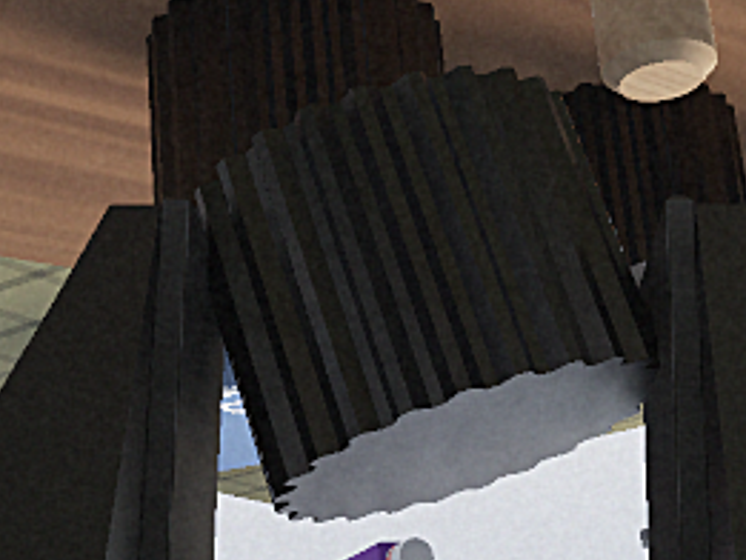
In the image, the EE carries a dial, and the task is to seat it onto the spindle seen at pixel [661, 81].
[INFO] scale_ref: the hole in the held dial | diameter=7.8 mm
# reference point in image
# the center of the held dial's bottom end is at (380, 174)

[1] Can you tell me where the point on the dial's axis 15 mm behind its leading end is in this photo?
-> (455, 388)

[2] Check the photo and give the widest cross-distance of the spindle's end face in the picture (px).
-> 86 px

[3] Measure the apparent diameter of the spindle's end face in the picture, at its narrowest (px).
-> 38 px

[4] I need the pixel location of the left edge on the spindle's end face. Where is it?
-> (619, 87)

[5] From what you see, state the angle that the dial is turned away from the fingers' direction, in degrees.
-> 19 degrees

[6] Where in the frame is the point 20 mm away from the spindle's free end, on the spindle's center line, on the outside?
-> (709, 379)

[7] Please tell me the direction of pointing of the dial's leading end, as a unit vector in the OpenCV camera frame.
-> [-0.32, -0.90, 0.30]

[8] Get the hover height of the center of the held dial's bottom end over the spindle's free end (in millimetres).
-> 4.0 mm

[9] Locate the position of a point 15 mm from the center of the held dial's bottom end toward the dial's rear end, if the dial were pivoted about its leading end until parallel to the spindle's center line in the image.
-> (401, 400)

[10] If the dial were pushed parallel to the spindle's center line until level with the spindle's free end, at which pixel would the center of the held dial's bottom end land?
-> (374, 116)

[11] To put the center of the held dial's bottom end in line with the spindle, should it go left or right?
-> right

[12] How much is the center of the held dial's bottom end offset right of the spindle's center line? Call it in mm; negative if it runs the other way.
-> -18.5

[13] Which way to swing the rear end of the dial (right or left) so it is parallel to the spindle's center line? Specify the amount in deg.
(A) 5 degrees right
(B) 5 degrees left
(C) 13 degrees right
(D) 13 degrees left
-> D

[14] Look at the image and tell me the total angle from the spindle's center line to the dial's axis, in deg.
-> 13 degrees
